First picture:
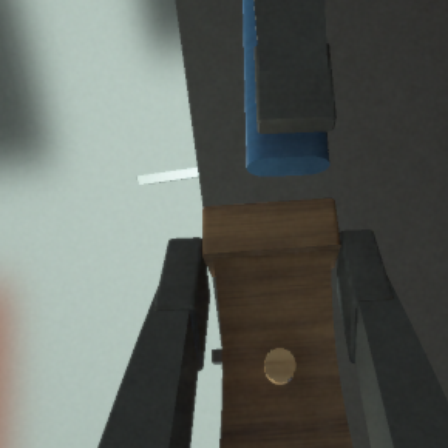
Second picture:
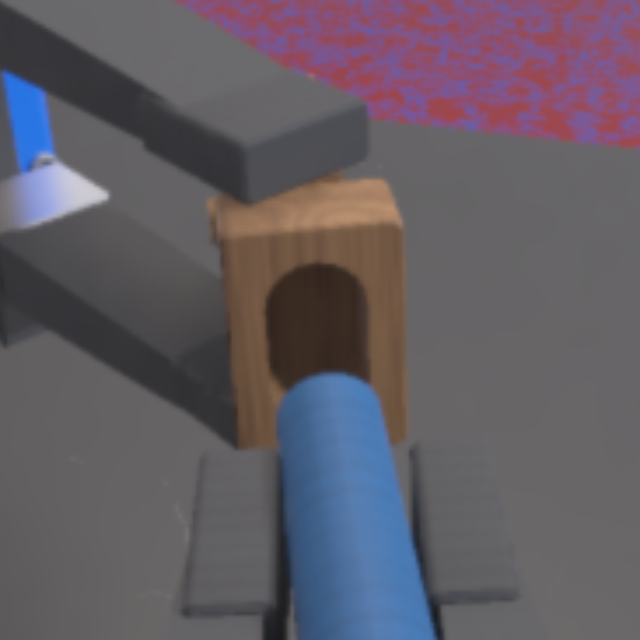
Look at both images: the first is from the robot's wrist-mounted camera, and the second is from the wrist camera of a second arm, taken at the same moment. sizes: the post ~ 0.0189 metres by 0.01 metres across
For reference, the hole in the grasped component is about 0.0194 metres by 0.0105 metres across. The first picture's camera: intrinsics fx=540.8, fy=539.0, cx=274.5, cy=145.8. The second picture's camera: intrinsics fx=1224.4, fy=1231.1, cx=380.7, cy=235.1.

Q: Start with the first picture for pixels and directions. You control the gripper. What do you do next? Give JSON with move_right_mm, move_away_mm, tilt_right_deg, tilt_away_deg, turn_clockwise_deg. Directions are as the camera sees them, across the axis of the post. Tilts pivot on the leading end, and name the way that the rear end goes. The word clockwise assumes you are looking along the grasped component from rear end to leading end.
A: {"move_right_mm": 4.8, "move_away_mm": -0.1, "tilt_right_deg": -1, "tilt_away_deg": 1, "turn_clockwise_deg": 0}
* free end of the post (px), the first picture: [288, 166]
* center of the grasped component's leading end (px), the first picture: [269, 217]
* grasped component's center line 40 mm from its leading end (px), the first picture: [283, 423]
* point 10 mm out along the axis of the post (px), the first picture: [290, 208]
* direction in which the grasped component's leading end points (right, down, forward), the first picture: [-0.07, -0.88, 0.47]
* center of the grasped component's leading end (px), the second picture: [318, 346]
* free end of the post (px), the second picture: [330, 455]
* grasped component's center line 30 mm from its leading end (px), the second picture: [292, 218]
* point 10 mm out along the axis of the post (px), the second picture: [320, 394]
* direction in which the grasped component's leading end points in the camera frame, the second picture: [0.15, 0.45, -0.88]
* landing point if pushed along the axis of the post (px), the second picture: [330, 415]
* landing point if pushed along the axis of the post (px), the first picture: [267, 168]
